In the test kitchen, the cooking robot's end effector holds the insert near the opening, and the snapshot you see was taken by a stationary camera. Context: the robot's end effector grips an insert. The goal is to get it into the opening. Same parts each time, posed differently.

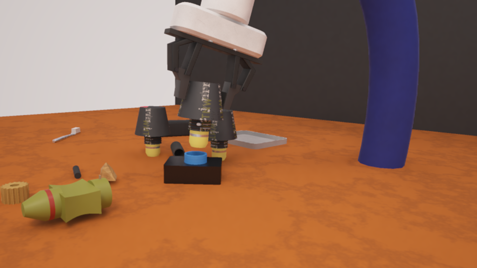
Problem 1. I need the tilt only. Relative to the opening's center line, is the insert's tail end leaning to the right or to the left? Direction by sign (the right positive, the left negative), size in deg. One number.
4
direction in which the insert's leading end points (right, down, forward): [-0.10, 0.99, 0.13]

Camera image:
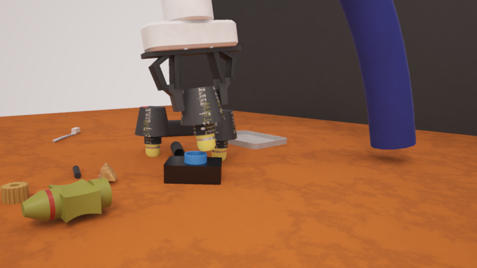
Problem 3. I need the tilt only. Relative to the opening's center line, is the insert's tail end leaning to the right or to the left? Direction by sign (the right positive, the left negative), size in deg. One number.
-9
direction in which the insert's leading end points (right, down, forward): [0.12, 0.98, 0.15]

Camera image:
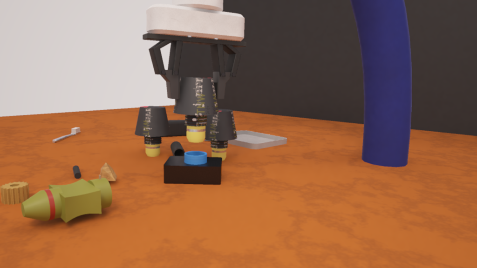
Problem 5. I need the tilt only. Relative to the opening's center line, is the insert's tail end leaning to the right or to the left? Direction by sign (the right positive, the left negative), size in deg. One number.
0
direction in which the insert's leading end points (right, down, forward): [-0.03, 0.99, 0.17]

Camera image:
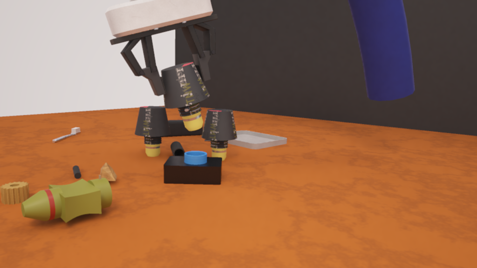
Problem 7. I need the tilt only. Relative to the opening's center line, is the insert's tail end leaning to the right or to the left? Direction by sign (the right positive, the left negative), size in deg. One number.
-16
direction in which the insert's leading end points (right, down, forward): [0.23, 0.92, 0.32]

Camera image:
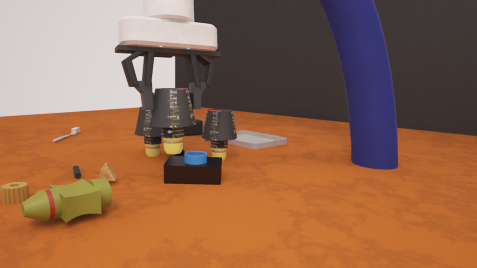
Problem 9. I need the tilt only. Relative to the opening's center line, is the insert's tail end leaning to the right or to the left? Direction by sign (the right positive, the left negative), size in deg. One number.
-2
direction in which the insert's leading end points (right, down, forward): [-0.01, 0.98, 0.18]
